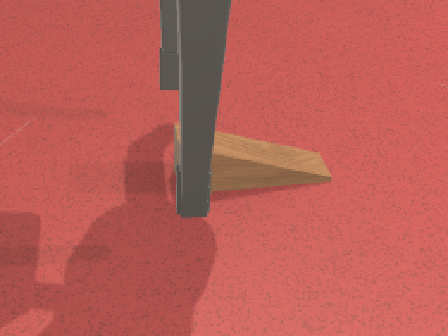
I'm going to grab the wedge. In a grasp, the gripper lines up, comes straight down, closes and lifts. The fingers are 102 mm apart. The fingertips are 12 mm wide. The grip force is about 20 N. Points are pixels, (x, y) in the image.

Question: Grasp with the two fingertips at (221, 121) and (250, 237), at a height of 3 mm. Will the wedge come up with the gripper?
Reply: Yes
